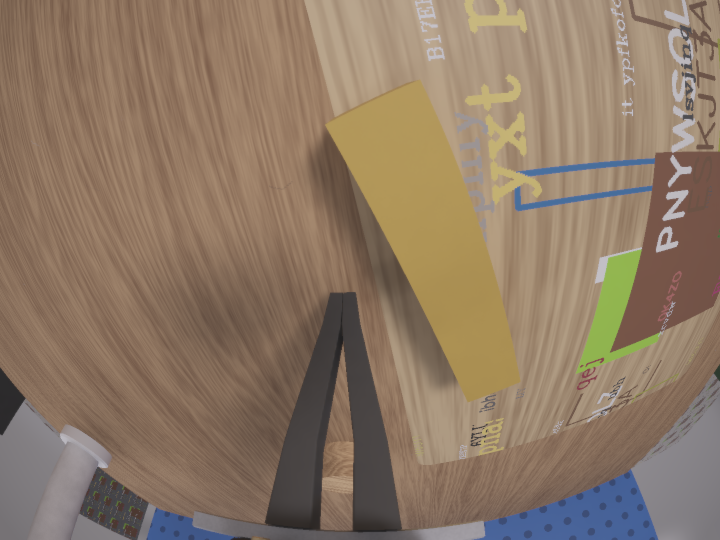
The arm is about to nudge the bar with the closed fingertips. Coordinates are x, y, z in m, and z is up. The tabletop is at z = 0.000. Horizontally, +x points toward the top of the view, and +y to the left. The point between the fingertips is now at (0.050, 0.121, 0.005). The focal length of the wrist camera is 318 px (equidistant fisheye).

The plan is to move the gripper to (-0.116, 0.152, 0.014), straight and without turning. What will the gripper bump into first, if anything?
The cylinder
